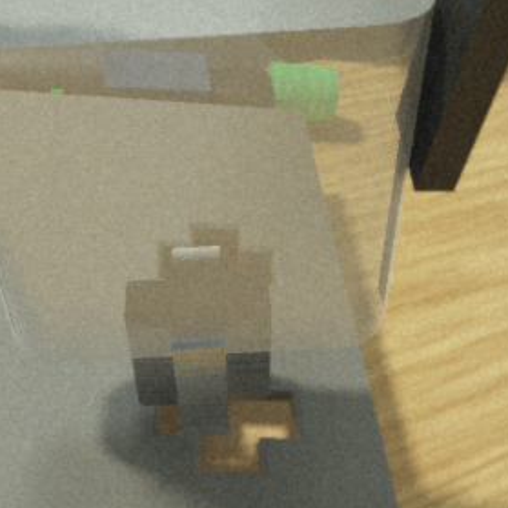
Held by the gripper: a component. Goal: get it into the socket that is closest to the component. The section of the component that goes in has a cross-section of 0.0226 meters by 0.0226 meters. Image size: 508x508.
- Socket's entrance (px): (228, 408)
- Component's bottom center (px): (204, 385)
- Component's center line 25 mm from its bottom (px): (196, 284)
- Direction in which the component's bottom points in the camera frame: [0.05, 0.74, 0.67]
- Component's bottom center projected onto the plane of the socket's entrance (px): (200, 409)
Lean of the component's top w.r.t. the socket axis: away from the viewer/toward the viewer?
Toward
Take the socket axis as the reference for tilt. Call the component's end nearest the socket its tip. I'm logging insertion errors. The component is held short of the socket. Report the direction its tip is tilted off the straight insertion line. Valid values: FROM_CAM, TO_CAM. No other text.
FROM_CAM
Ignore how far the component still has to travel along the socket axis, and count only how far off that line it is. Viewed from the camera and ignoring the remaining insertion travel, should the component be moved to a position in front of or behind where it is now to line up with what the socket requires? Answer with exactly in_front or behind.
behind
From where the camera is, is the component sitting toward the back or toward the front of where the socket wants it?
front
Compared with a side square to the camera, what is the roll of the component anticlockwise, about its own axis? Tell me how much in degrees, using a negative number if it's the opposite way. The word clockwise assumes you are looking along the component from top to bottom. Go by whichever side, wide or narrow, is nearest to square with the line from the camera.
-2
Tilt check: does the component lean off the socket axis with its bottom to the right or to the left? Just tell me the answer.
Right
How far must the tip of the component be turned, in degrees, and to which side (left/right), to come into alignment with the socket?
8 degrees, left
